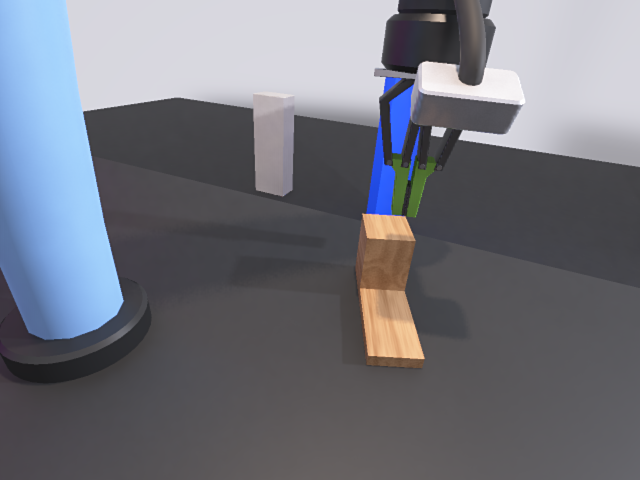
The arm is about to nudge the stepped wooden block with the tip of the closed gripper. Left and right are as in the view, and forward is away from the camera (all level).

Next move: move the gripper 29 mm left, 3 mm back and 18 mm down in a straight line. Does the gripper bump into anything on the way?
No
